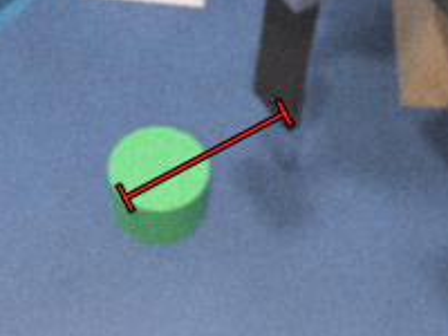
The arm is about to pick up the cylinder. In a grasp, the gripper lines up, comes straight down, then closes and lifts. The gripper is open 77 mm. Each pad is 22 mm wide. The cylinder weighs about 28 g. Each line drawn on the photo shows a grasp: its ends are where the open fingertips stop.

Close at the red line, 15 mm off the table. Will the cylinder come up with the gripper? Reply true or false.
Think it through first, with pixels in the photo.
Open fingertips: (125, 198) and (284, 113)
Way in: a finger hits the cylinder at (135, 204).
Answer: false
